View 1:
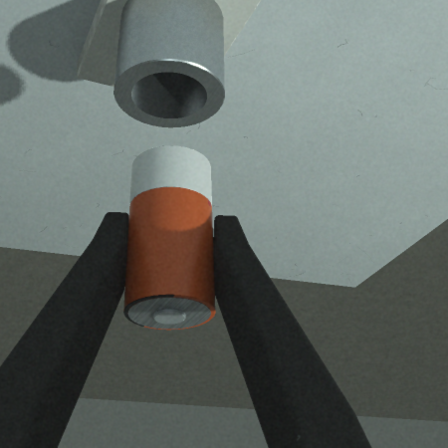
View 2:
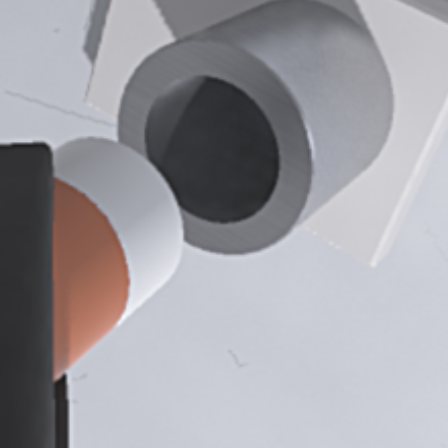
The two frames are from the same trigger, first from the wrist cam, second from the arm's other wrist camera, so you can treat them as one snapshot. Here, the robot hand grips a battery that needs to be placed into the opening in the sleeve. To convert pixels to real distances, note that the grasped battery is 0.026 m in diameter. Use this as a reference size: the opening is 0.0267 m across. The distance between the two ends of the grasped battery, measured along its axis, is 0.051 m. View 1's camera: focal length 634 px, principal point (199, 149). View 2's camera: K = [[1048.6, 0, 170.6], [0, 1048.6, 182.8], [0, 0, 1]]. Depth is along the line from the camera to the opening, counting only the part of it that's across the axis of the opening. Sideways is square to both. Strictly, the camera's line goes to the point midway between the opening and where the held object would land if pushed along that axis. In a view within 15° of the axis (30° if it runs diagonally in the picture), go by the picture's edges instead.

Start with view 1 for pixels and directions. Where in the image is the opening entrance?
(169, 96)
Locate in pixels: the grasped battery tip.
(171, 168)
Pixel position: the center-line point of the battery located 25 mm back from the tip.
(170, 235)
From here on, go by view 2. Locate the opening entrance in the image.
(209, 151)
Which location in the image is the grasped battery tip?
(108, 217)
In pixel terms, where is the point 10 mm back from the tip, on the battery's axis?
(71, 244)
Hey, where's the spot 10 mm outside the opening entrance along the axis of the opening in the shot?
(179, 169)
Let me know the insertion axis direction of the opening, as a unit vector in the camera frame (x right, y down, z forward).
[0.52, -0.33, 0.79]
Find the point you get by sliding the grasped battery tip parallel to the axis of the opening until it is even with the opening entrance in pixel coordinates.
(203, 158)
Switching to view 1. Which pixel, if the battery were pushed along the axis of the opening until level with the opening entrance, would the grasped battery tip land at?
(173, 98)
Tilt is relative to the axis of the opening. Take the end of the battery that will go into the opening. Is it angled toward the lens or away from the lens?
Away from the lens
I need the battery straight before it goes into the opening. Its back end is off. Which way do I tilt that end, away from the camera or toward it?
Away from the camera.
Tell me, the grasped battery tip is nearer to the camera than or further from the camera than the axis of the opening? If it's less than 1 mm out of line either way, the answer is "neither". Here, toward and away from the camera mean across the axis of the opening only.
further
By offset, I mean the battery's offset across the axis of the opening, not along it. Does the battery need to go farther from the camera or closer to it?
Closer to the camera, by 1.3 mm.
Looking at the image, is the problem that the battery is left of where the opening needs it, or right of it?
It's right of it.
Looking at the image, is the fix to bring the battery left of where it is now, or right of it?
The fix is to bring it left.
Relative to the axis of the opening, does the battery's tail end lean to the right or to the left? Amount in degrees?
1.1 deg right
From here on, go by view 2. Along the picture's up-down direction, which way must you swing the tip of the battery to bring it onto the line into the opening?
Downward
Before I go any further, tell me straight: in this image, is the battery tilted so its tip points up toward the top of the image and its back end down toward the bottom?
Yes
